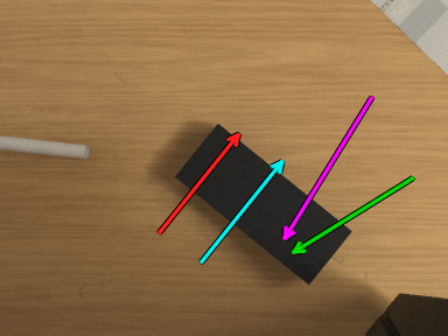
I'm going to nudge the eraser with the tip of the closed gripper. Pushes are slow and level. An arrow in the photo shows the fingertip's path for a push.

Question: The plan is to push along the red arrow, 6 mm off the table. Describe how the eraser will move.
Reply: It slides, and turns clockwise by about 50° (seen from above).

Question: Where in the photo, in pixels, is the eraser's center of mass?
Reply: (263, 203)

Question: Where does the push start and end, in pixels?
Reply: From (159, 232) to (238, 134)
